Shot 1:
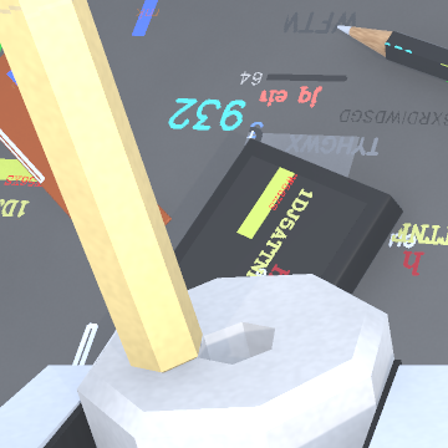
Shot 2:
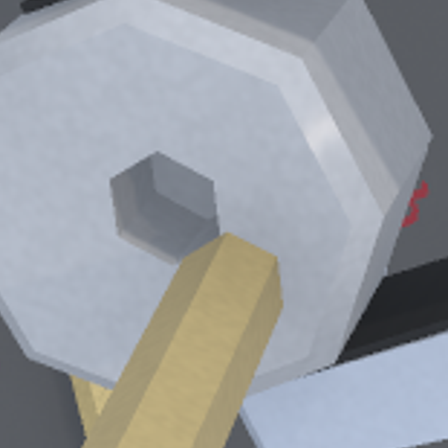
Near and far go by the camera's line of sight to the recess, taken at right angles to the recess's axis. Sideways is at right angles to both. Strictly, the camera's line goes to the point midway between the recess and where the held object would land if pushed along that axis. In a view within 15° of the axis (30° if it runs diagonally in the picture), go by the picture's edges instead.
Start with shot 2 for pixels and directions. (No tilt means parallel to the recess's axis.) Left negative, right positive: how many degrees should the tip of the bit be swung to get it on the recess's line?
5°
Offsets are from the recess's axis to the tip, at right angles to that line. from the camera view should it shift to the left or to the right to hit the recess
to the left
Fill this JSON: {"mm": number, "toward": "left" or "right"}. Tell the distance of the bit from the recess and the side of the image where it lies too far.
{"mm": 4, "toward": "right"}
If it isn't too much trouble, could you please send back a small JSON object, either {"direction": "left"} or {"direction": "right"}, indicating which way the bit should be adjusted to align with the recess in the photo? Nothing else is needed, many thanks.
{"direction": "left"}
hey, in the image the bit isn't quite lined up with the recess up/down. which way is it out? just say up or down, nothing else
down
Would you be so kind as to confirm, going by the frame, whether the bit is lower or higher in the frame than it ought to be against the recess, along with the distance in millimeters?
Lower, 4 mm
